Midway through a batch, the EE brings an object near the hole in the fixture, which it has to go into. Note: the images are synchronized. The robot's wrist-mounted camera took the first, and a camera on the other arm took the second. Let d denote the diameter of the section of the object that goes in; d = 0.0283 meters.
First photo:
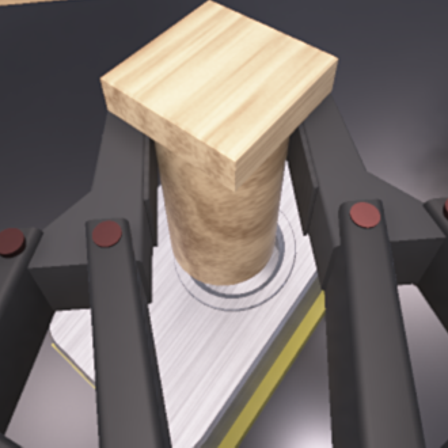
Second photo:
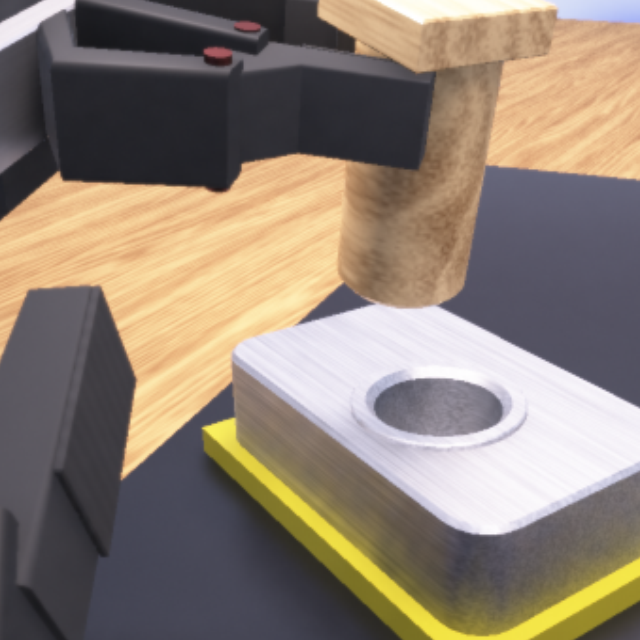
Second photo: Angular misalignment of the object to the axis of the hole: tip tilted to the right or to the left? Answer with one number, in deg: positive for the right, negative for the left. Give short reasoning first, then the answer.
Tip at (400, 278)
50 mm back along its center line: (429, 55)
If it were straight, that would be at (403, 42)
The difference has a component of 27.1 px to the right
At about 5.16 px/mm, that's 27.1 / 5.16 = 5.3 mm
Its upper end leans asin(5.3 / 50) = 6° that way, so its tip points to the left
Answer: -6
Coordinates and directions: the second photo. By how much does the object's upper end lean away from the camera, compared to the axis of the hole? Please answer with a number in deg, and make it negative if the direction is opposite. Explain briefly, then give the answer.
If it were straight, the object would be seen about 69° from end-on
It's seen about 59° from end-on
Its upper end leans 69 - 59 = 10° nearer to the camera, so its tip points further from the camera
Answer: -10
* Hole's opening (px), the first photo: (233, 246)
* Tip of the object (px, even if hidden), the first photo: (222, 240)
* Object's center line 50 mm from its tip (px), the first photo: (220, 114)
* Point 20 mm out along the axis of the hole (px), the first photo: (223, 222)
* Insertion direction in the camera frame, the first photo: [0.19, 0.55, 0.82]
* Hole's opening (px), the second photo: (438, 399)
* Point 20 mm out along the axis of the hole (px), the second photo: (441, 319)
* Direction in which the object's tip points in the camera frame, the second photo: [-0.11, 0.82, 0.57]
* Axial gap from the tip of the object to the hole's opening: 29.3 mm
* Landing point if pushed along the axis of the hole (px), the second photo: (398, 395)
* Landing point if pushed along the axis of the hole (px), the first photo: (237, 274)
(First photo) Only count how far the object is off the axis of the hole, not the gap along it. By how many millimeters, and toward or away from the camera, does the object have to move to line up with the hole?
9.2 mm away from the camera.
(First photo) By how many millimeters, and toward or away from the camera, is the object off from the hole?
9.2 mm toward the camera.
